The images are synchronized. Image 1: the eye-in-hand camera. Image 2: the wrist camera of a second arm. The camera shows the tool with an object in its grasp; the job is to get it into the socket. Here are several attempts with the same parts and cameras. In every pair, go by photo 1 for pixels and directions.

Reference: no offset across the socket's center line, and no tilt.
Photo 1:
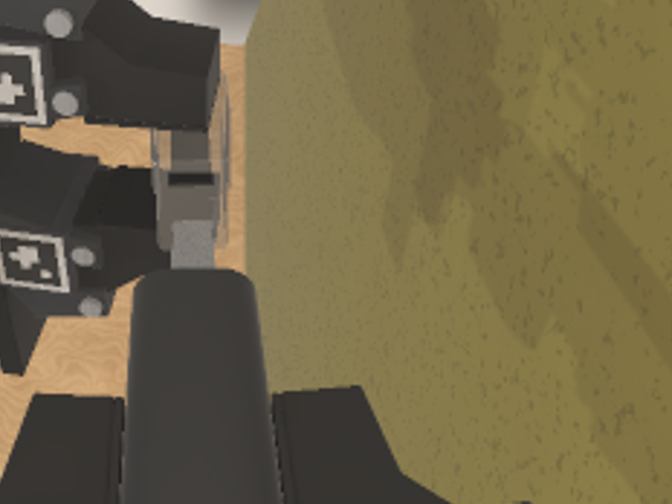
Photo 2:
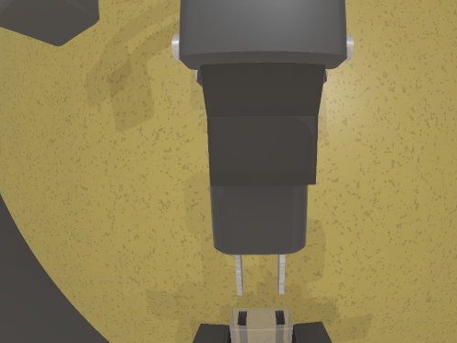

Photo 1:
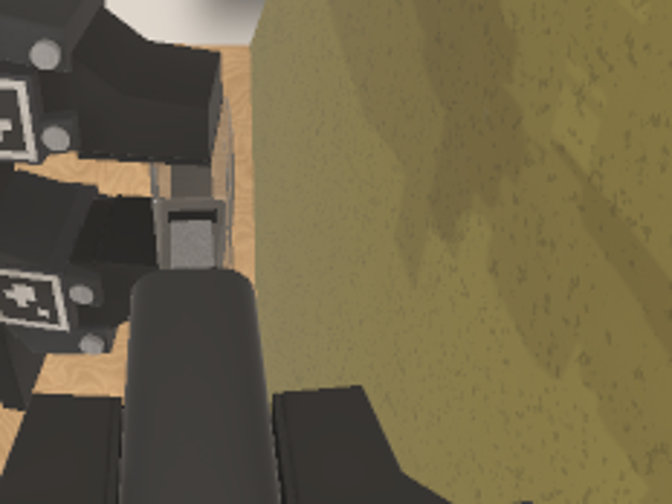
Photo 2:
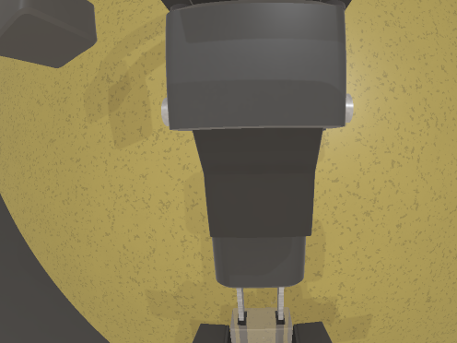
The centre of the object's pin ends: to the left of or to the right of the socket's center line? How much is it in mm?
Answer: 0.3 mm left

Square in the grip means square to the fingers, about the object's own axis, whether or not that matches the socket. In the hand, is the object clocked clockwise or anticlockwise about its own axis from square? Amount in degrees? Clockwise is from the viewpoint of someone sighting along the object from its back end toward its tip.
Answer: 1 degree anticlockwise

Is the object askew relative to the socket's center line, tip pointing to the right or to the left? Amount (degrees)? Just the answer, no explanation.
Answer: 0 degrees
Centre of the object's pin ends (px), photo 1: [193, 252]
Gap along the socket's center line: 1.5 mm

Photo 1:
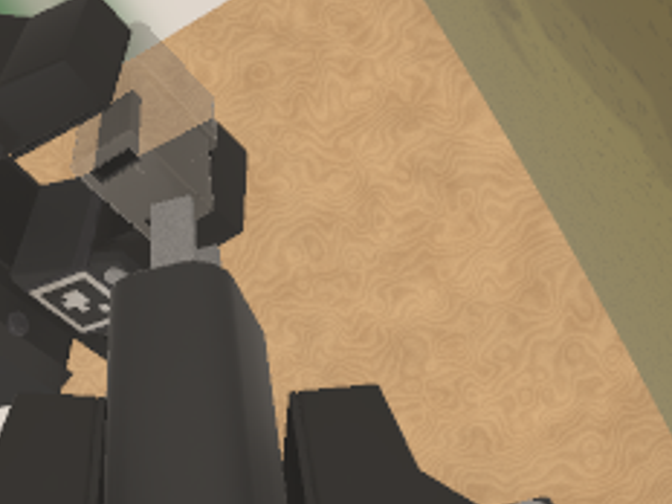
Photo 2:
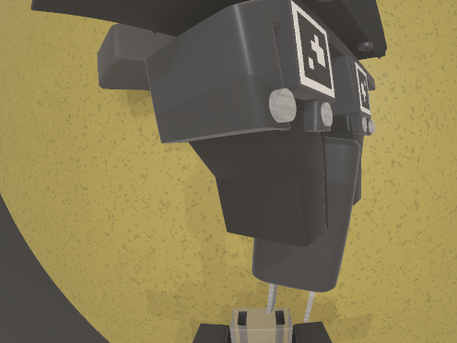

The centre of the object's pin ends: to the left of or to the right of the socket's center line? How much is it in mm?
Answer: 6.7 mm right

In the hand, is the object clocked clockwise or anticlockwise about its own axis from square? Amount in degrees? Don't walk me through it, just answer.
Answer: 18 degrees anticlockwise

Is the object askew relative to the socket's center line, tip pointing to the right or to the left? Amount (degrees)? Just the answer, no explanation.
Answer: 1 degree left
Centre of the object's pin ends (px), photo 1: [186, 226]
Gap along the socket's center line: 0.8 mm

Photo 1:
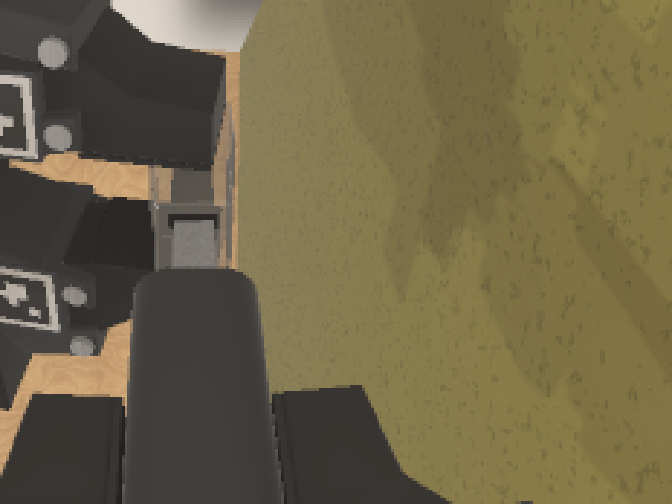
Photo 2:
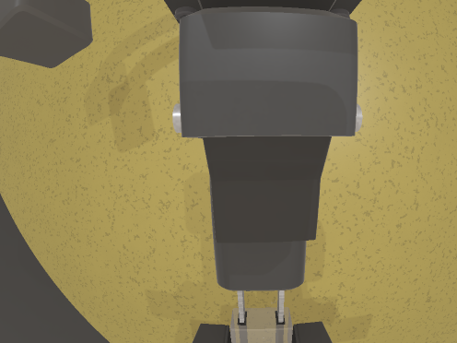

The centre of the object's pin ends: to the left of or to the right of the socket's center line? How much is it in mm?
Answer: 0.0 mm

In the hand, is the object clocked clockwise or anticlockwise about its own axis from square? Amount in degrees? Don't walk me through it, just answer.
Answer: 1 degree clockwise

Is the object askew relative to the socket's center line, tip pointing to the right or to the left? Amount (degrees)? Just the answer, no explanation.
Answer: 0 degrees
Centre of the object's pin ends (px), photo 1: [193, 252]
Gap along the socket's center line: 0.2 mm

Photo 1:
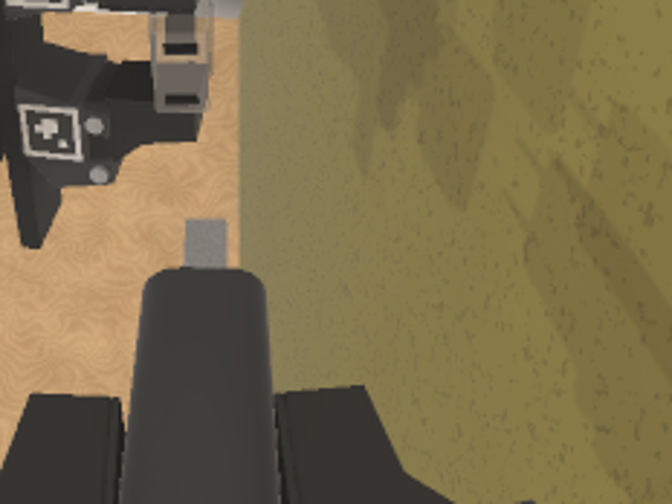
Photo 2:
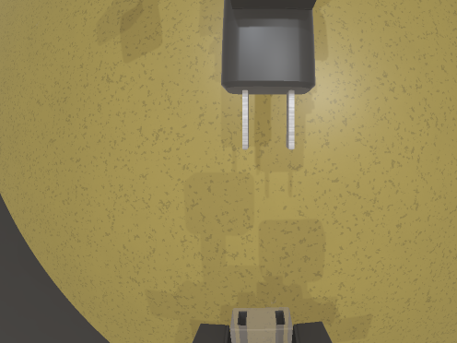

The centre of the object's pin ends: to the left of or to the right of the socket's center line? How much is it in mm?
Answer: 3.8 mm right

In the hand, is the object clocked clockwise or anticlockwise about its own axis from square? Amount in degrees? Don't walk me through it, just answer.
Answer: 0 degrees

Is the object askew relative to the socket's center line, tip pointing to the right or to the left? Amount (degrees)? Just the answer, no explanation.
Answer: 3 degrees right
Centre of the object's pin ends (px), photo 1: [206, 250]
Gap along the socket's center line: 55.8 mm

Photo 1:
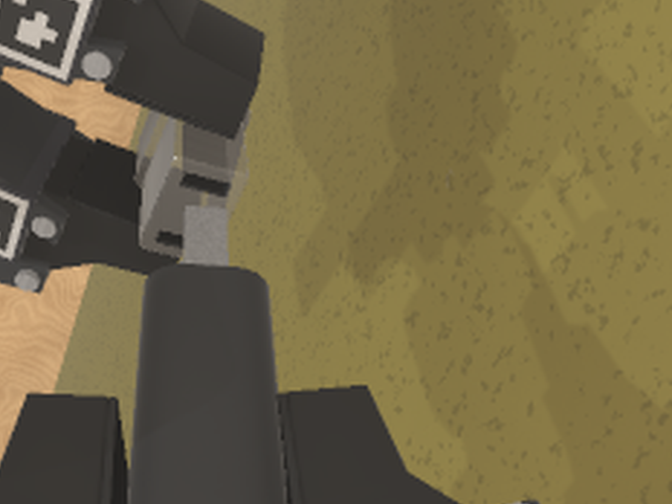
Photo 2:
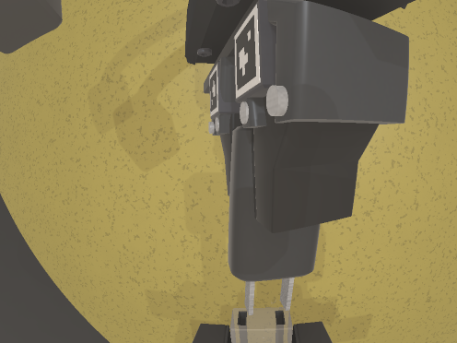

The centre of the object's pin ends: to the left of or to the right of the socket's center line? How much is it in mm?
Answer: 1.4 mm right

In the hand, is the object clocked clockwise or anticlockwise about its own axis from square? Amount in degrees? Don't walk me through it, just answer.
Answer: 6 degrees clockwise

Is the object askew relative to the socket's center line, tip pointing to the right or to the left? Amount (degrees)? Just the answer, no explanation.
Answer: 1 degree right
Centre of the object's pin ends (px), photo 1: [201, 237]
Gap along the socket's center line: 2.6 mm
